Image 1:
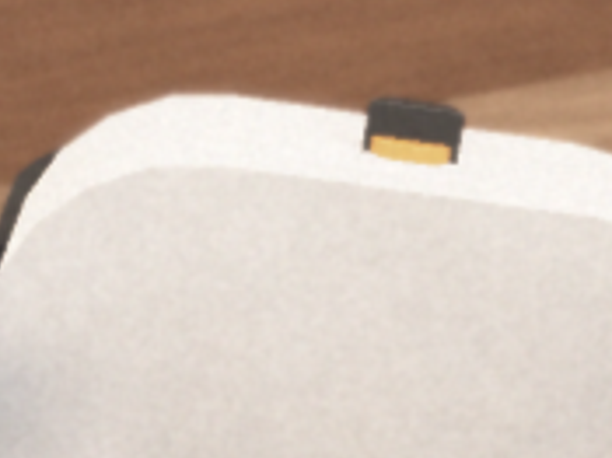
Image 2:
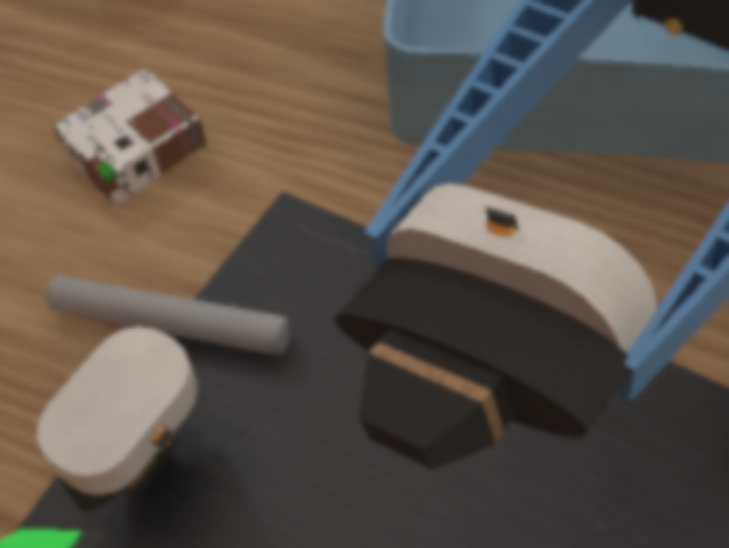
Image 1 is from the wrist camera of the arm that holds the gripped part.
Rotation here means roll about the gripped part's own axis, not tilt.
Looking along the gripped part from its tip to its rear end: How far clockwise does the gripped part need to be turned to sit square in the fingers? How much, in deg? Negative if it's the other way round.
11
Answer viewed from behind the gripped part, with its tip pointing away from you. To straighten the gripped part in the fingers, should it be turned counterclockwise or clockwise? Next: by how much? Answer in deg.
counterclockwise, 11 degrees
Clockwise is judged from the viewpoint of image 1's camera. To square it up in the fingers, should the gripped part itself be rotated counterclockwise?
yes
